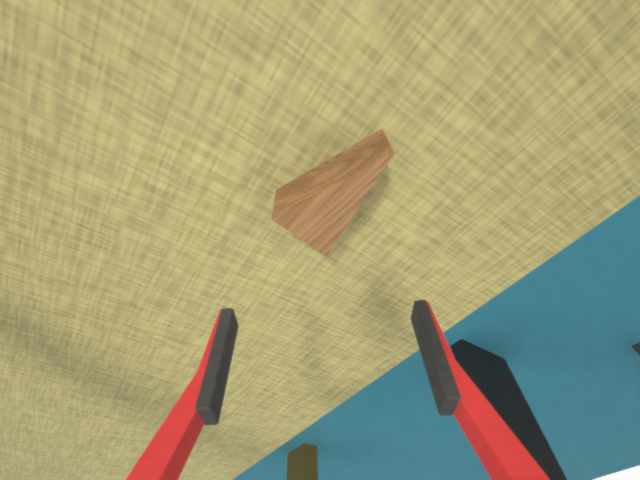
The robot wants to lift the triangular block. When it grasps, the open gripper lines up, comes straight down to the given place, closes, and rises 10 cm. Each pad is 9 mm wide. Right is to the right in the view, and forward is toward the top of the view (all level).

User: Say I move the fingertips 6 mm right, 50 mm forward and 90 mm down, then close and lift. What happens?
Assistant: The fingers miss it, and close on air.

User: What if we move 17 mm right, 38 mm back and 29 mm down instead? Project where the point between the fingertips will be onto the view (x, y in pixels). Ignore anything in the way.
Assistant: [351, 314]

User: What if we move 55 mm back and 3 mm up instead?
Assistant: [323, 387]

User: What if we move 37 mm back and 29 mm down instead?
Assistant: [321, 313]

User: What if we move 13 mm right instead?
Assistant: [354, 312]

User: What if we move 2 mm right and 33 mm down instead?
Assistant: [326, 259]

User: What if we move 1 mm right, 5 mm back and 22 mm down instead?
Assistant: [324, 282]

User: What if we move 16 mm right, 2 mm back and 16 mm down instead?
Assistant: [357, 287]
